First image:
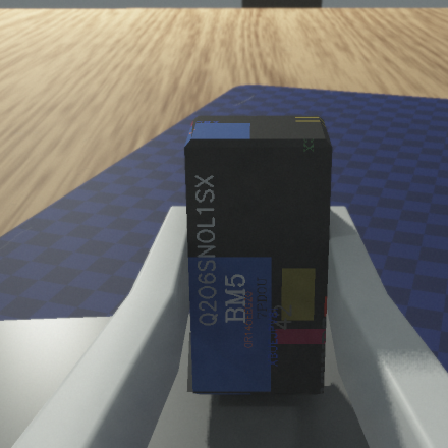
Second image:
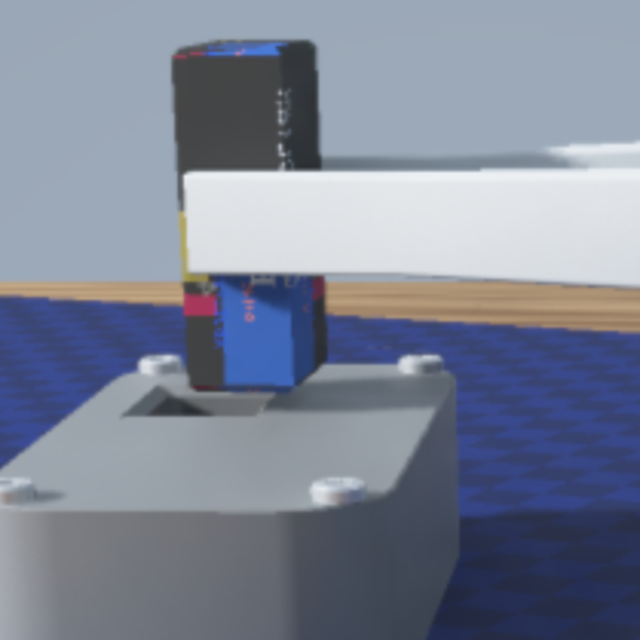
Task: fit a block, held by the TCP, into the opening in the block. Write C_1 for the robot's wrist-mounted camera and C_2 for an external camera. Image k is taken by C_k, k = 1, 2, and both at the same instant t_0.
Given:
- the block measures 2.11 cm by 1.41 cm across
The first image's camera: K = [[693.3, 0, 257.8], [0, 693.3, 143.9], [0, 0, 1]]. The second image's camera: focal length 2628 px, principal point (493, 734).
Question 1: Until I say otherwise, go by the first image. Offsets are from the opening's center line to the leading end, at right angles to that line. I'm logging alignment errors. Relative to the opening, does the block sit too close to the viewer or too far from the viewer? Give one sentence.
It sits too close to the viewer.

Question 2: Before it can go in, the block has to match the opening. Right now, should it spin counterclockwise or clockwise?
counterclockwise
